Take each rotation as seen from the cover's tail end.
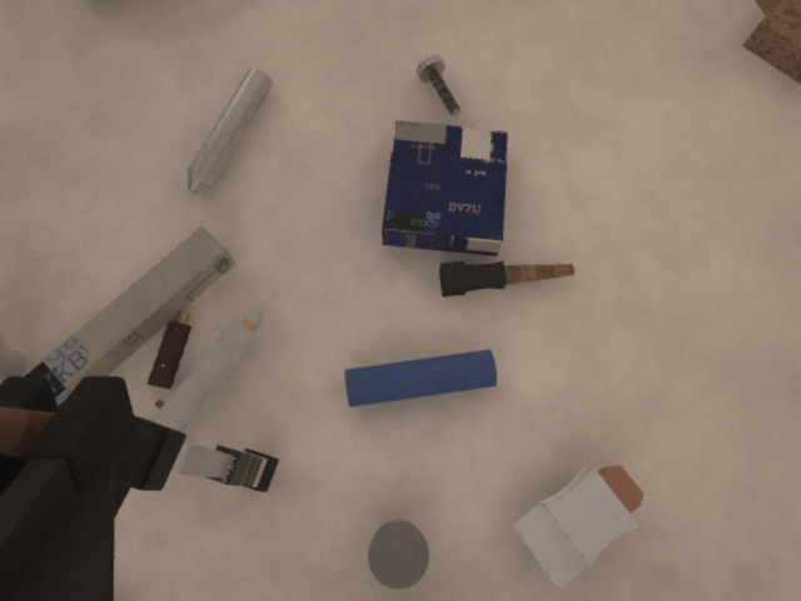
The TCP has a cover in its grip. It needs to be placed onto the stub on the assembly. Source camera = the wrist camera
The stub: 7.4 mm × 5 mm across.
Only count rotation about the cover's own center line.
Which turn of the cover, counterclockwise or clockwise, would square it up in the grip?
Counterclockwise
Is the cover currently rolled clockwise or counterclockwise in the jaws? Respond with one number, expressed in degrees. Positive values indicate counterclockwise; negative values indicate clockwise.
-19
